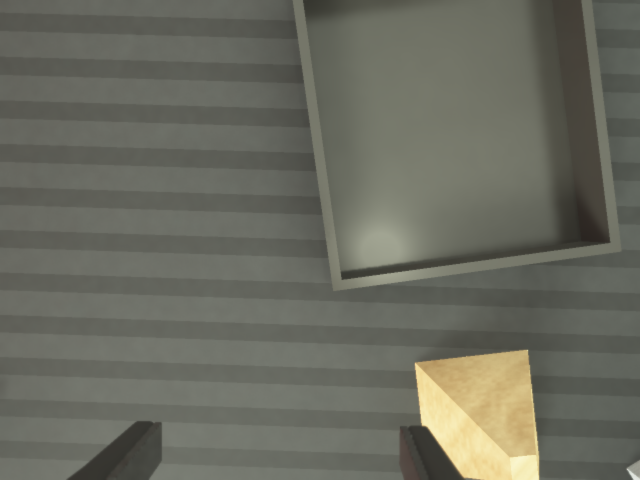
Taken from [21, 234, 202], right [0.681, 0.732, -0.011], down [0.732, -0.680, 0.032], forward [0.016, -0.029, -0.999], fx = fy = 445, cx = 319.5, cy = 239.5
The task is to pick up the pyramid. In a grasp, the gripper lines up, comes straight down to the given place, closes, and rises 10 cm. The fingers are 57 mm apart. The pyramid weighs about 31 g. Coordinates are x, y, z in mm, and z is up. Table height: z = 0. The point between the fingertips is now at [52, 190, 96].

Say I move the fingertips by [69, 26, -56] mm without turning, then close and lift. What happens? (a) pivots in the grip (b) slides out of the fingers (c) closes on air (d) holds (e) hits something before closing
d

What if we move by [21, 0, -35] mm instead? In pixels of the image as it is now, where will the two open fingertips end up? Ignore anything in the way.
[246, 435] and [425, 438]

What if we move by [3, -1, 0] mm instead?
[169, 453] and [406, 457]

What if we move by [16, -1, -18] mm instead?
[222, 451] and [425, 455]
